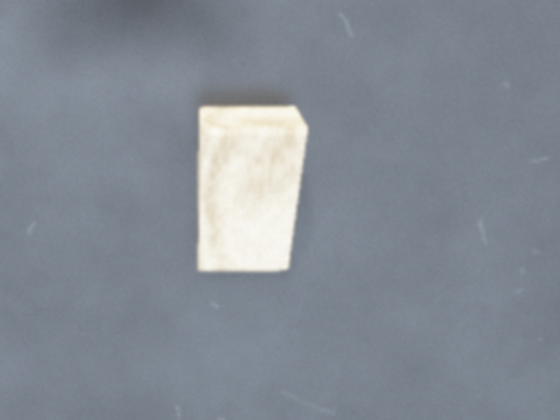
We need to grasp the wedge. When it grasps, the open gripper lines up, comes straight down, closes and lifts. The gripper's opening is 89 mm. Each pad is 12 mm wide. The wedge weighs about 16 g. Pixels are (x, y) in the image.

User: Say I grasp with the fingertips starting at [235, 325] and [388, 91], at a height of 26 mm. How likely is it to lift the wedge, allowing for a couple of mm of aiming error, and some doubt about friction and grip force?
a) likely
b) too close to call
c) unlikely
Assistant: c
